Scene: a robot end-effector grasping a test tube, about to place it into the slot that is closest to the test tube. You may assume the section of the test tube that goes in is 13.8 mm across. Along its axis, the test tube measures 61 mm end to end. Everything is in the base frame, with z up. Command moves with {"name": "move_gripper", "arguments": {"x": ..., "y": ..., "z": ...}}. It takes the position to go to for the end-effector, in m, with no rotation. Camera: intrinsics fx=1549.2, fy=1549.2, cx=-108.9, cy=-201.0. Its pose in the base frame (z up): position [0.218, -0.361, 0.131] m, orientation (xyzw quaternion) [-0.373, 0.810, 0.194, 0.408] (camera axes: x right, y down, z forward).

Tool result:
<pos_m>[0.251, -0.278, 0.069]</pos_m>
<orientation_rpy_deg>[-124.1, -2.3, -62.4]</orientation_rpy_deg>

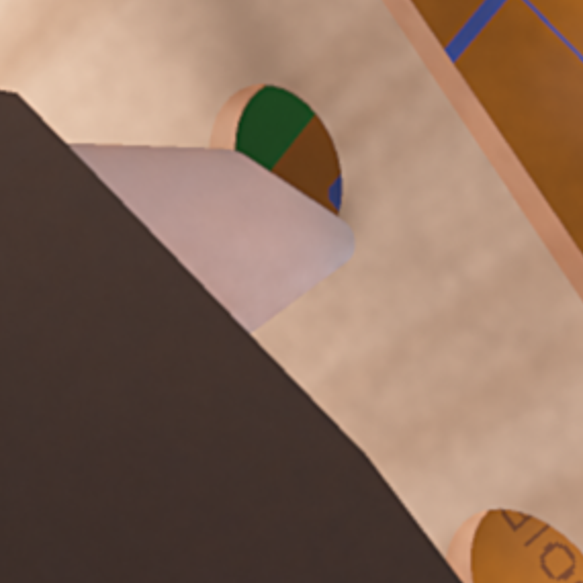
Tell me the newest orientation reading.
[-124.1, -2.3, -62.4]
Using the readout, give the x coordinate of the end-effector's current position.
0.251 m
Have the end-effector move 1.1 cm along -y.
{"name": "move_gripper", "arguments": {"x": 0.251, "y": -0.289, "z": 0.069}}
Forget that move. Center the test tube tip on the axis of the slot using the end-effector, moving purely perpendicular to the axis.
{"name": "move_gripper", "arguments": {"x": 0.259, "y": -0.274, "z": 0.069}}
